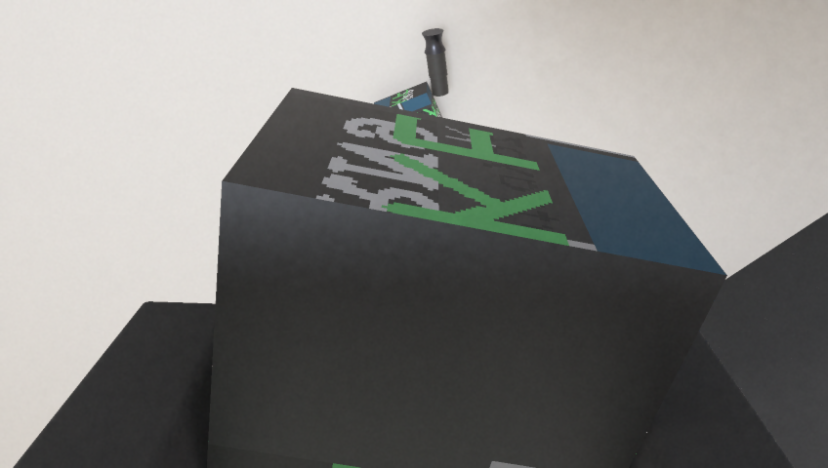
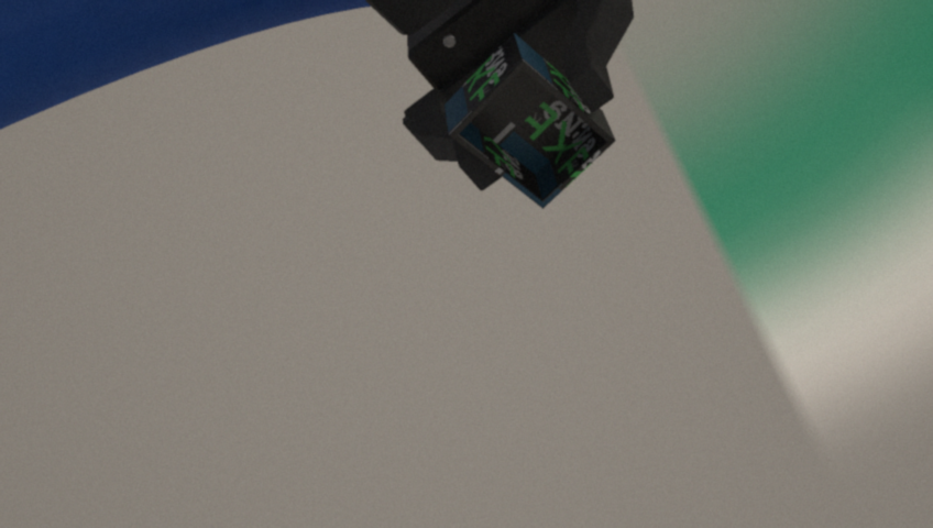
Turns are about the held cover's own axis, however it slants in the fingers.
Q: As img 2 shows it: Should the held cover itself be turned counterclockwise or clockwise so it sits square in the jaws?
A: Clockwise
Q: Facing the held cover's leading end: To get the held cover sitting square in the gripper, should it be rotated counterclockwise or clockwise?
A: Clockwise
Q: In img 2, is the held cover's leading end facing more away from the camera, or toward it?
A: Toward
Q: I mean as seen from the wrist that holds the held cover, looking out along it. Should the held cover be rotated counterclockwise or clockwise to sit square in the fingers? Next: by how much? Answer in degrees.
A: Counterclockwise, 9.7 degrees
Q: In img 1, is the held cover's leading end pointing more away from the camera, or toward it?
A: Away
